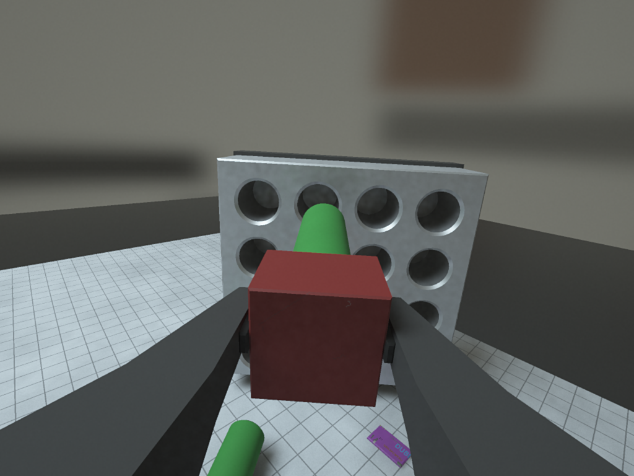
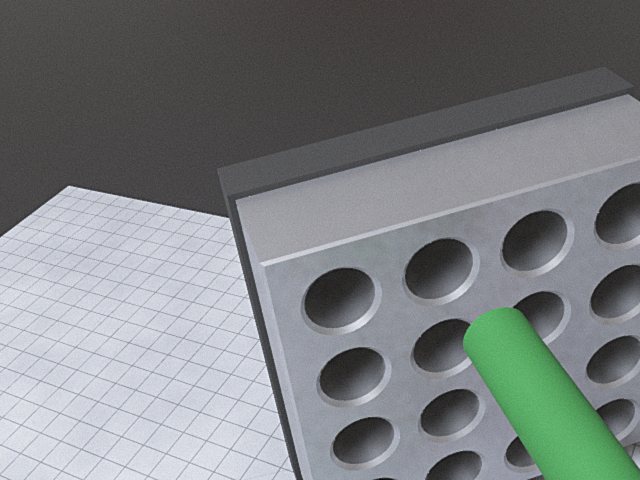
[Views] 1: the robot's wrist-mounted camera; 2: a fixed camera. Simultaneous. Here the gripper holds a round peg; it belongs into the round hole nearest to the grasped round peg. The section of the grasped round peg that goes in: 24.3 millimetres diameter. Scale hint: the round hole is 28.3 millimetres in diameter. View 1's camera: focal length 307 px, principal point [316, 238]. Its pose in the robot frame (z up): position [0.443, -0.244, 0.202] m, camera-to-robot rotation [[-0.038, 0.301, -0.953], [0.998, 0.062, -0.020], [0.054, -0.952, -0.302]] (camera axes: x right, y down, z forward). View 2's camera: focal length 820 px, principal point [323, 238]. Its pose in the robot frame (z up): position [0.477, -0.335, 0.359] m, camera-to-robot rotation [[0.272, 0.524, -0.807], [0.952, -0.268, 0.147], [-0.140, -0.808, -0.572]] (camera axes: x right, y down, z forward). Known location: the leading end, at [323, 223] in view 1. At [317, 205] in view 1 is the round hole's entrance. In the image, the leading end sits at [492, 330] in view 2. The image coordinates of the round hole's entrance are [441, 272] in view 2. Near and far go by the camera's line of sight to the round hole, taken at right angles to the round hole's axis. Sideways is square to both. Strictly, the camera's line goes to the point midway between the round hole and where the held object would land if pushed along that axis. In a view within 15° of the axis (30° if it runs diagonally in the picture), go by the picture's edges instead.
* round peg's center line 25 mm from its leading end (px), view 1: [322, 238]
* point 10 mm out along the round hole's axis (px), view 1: [317, 208]
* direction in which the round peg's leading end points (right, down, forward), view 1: [0.04, -0.33, 0.94]
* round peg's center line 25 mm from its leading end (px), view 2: [525, 379]
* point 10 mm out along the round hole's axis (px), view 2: [451, 287]
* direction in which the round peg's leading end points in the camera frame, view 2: [-0.28, -0.55, 0.79]
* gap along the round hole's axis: 35 mm
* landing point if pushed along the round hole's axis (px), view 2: [452, 274]
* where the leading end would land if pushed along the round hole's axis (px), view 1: [324, 210]

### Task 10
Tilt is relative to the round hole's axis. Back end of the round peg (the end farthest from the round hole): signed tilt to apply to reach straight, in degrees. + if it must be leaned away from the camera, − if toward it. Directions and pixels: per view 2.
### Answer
-2°

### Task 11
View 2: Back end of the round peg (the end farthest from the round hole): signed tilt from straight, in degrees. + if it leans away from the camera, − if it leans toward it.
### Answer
2°

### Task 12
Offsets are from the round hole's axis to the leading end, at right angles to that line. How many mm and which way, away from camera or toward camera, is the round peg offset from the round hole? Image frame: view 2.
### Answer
4 mm away from the camera.
